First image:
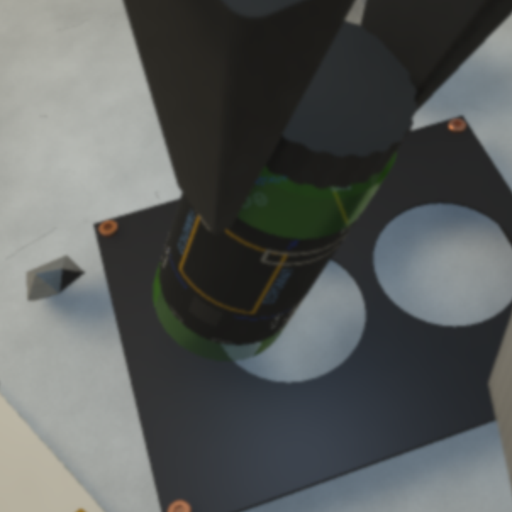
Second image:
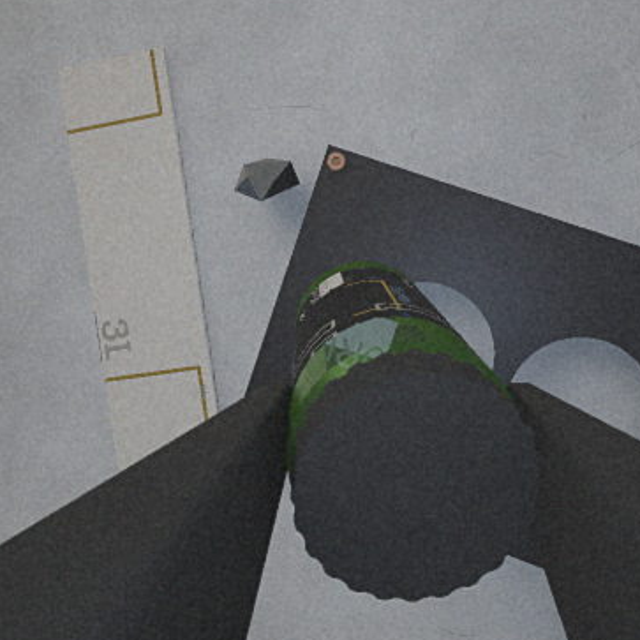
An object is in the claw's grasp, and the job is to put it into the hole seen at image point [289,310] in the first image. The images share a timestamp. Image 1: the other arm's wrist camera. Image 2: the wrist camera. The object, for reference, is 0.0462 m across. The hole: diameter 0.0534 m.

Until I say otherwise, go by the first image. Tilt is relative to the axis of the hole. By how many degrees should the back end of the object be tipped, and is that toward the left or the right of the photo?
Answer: 19°, toward the left.

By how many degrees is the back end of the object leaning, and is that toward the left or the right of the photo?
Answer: 19°, toward the right.

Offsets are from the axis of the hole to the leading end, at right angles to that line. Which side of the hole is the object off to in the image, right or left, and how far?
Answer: Left, 22.7 mm

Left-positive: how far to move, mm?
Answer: -22.7 mm

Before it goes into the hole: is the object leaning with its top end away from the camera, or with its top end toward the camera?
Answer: toward

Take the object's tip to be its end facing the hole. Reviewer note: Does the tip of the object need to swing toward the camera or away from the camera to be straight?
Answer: The tip needs to swing 4° toward the camera.
